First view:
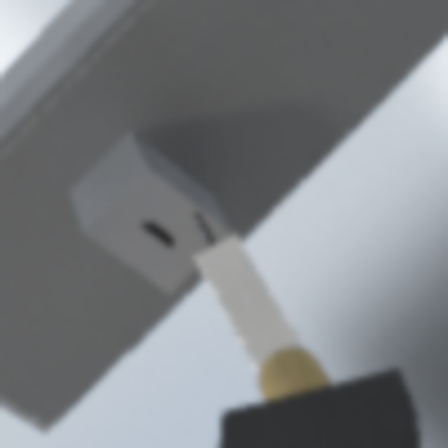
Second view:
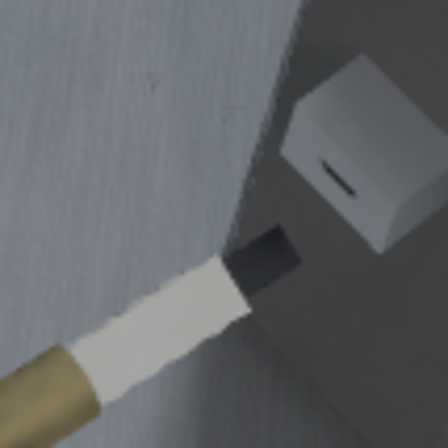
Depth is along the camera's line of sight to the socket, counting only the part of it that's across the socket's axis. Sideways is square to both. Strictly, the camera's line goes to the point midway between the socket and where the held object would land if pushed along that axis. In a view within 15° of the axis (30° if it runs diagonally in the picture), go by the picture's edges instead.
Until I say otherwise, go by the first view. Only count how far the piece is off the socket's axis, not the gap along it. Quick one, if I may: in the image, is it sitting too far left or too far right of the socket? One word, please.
right
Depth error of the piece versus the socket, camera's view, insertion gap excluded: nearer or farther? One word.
nearer
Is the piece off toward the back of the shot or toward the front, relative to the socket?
Toward the front
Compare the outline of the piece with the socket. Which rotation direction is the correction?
Counterclockwise
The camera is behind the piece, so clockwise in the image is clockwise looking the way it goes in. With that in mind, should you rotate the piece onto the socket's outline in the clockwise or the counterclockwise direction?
Rotate it in the counterclockwise direction.
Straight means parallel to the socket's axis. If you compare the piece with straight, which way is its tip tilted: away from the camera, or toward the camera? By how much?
Toward the camera, 4 degrees
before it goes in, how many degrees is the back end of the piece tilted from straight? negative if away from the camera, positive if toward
-4°
